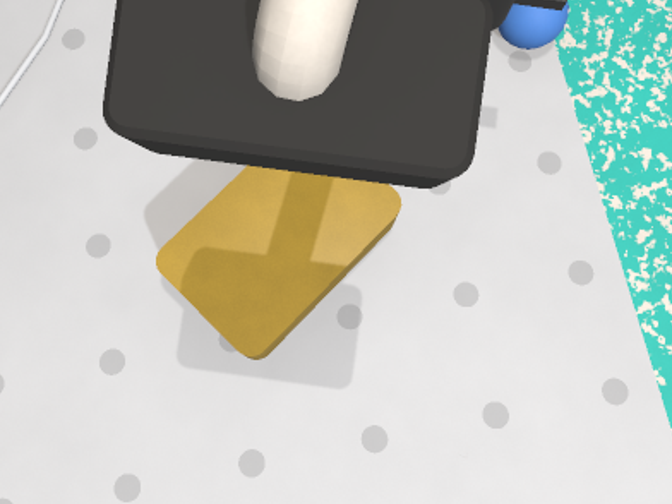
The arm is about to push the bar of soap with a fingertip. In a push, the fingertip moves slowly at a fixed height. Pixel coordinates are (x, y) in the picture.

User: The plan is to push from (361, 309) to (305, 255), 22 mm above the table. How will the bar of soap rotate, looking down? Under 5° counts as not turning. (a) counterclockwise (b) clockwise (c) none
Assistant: c
